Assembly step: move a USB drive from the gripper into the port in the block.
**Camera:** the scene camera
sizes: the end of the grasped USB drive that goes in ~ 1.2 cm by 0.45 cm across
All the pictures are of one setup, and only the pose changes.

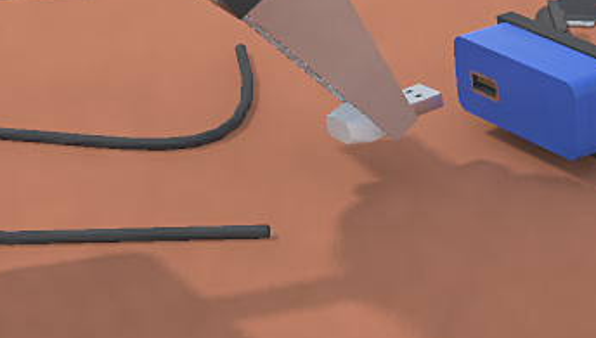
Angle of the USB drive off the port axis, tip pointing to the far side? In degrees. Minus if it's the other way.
-1.1
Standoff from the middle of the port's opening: 20.0 mm

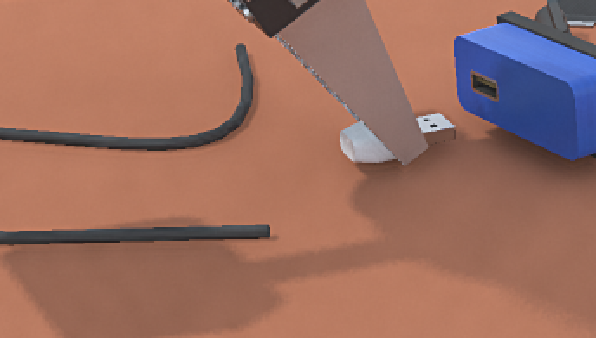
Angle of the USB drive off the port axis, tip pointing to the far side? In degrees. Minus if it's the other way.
-9.5
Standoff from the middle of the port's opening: 9.5 mm

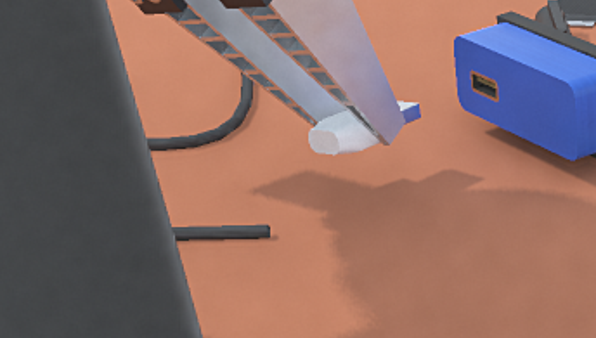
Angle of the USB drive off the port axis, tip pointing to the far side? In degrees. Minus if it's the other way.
10.1
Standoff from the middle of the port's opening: 28.9 mm

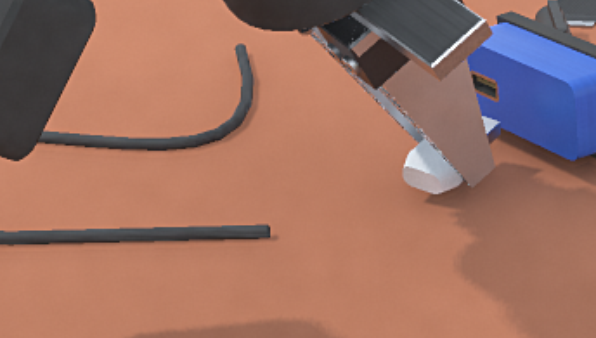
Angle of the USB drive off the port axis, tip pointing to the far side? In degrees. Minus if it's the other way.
14.2
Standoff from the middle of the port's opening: 9.6 mm

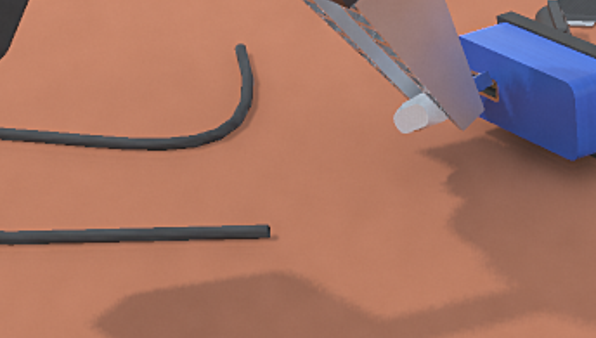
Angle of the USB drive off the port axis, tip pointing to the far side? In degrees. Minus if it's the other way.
17.9
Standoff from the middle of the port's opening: 2.5 mm

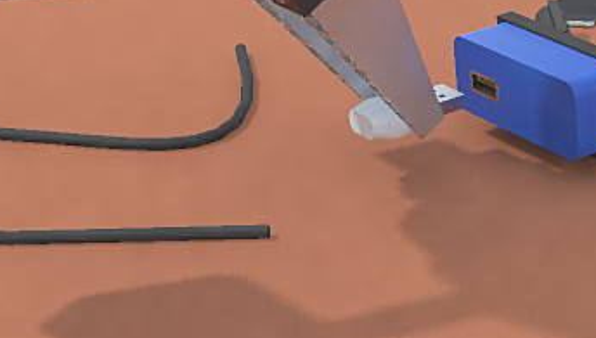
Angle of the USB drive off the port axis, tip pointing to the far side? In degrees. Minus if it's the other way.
0.0
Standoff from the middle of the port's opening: 11.0 mm
